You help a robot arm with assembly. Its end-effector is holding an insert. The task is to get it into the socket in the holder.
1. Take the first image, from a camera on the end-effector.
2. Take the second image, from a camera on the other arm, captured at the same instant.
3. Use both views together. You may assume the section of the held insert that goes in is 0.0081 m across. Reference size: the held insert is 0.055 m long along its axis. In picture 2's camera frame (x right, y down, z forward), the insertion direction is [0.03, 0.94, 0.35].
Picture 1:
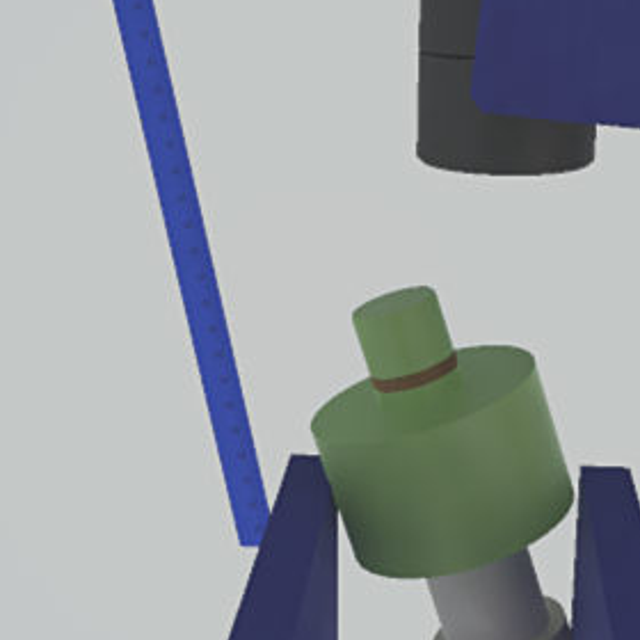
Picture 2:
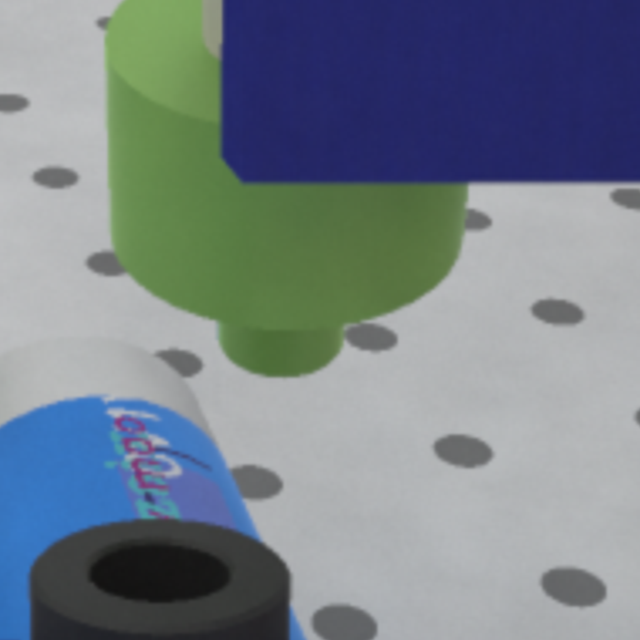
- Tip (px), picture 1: (392, 301)
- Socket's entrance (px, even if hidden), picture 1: (504, 160)
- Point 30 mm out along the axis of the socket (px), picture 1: (493, 462)
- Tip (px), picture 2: (280, 341)
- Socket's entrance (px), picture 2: (159, 568)
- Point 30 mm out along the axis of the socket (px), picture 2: (160, 94)
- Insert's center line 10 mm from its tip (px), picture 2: (285, 211)
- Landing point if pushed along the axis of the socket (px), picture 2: (276, 508)
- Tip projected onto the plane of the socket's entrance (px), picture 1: (394, 173)
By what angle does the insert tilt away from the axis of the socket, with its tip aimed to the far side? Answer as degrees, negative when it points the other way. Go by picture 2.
18
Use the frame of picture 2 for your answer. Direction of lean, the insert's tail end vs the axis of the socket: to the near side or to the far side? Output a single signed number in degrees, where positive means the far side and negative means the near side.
-18
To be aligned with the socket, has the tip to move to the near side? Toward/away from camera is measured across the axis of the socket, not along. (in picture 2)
Yes
